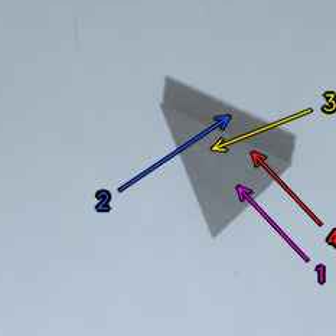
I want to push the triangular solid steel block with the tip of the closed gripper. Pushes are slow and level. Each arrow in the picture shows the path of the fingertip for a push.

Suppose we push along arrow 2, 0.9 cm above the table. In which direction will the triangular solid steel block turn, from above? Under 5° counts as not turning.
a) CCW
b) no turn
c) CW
c
